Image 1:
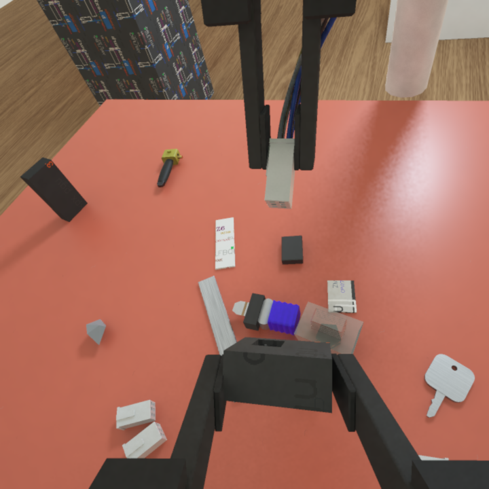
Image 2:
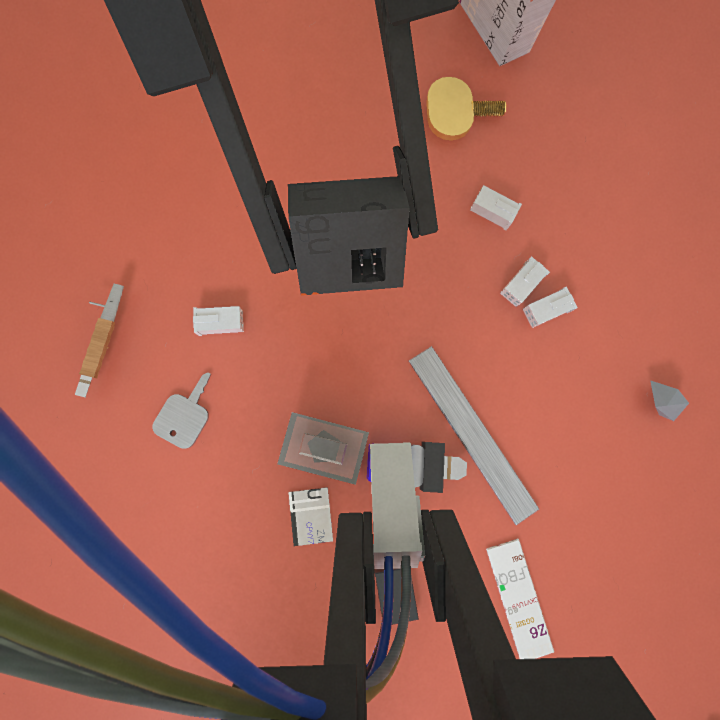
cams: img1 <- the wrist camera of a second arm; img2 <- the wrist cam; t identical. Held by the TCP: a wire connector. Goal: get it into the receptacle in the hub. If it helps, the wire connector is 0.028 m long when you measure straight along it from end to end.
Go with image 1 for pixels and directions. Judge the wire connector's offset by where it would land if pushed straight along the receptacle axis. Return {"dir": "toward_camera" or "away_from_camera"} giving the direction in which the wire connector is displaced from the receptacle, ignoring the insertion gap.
{"dir": "away_from_camera"}

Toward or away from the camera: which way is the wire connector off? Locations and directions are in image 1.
Away from the camera

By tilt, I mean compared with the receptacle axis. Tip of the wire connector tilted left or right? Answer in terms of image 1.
Left

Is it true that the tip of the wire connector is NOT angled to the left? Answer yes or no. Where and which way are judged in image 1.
no

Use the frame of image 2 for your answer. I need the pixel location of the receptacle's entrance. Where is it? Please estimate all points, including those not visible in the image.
[368, 266]

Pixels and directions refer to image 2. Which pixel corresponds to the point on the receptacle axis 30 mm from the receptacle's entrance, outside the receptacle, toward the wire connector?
[380, 337]

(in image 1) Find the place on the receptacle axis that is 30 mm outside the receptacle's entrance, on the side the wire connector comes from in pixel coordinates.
[270, 266]

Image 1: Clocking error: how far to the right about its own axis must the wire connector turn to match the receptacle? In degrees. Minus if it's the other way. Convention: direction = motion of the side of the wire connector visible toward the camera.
-0.8

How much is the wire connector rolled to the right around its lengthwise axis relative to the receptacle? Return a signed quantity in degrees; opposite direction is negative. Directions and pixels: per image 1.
0.8

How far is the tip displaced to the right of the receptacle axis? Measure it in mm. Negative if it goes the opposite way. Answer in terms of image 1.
2.8

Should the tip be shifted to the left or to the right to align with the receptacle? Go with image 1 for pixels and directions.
left

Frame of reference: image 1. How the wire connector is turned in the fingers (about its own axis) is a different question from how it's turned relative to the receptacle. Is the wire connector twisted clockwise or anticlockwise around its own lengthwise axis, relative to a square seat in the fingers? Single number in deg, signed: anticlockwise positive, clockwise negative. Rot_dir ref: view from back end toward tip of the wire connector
0.0

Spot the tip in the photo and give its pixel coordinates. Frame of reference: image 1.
[278, 205]

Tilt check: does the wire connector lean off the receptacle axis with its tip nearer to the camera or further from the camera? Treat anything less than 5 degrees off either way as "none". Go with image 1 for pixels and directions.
none

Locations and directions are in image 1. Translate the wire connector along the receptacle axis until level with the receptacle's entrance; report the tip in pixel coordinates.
[275, 337]

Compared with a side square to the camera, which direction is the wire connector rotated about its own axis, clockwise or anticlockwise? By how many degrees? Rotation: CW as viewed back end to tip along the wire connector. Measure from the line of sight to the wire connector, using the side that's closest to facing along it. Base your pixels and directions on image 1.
7.9 degrees clockwise

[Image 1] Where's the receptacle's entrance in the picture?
[268, 342]

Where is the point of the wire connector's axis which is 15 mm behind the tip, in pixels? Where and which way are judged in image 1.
[281, 173]

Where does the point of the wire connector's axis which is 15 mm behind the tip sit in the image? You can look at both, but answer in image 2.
[393, 506]

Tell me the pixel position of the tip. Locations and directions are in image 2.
[389, 454]

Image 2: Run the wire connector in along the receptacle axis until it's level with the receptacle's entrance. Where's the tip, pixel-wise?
[367, 300]
